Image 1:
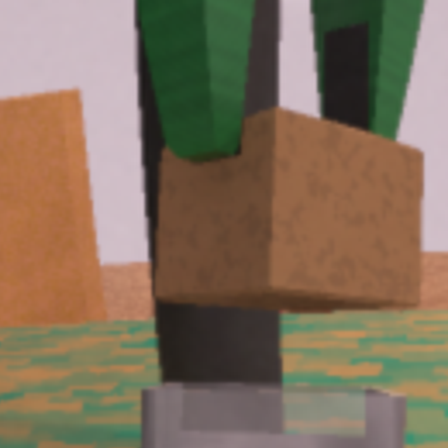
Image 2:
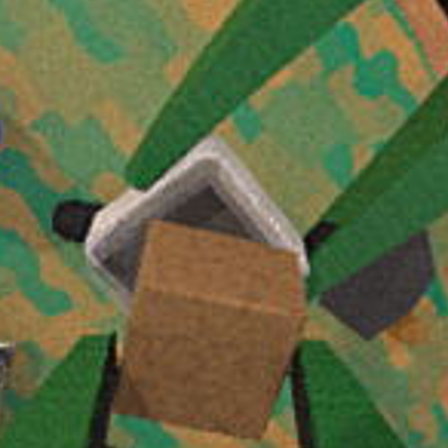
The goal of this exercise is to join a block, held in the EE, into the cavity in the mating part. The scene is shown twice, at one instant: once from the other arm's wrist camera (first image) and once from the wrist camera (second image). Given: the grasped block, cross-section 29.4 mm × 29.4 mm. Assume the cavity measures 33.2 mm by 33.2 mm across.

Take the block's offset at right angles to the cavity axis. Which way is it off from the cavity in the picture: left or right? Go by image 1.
Right
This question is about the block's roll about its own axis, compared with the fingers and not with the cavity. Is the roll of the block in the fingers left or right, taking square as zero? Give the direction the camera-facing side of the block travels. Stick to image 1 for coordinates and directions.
left
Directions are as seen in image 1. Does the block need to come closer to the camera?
No.
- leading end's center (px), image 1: (285, 304)
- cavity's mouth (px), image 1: (274, 387)
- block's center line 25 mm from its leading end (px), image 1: (290, 146)
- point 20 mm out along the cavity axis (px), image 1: (277, 262)
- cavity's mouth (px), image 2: (196, 280)
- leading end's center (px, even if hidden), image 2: (206, 296)
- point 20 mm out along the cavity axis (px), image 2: (193, 329)
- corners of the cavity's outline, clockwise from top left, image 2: (92, 268), (209, 183), (299, 292), (184, 364)
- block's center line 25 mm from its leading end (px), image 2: (204, 368)
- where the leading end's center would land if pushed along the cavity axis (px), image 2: (207, 265)
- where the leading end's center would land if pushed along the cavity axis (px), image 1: (283, 388)
